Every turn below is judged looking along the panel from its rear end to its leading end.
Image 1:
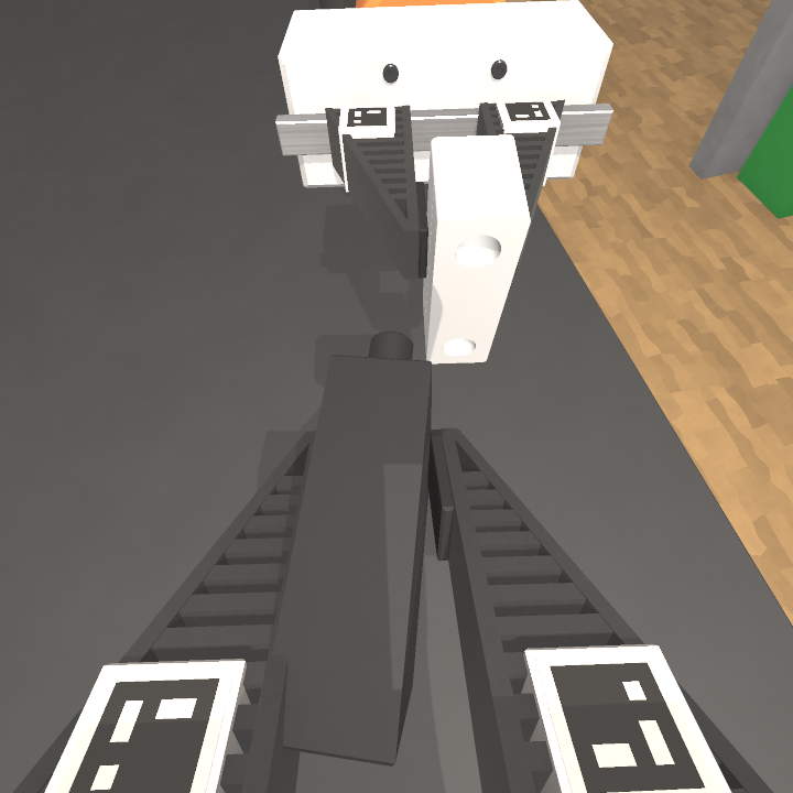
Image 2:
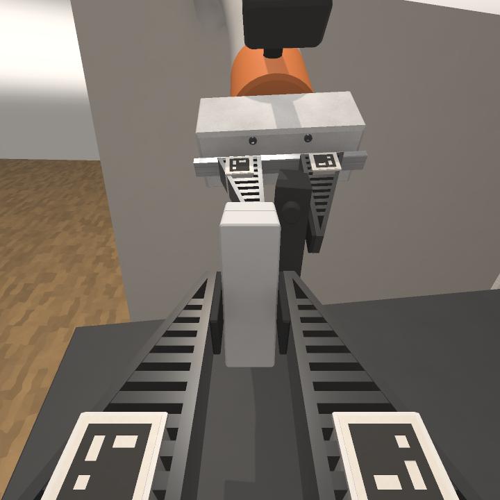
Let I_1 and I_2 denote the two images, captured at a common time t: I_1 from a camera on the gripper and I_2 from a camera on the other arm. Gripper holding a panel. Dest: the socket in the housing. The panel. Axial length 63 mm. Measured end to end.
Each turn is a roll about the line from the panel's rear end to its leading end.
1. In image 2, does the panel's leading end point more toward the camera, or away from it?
Toward

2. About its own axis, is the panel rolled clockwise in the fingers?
No
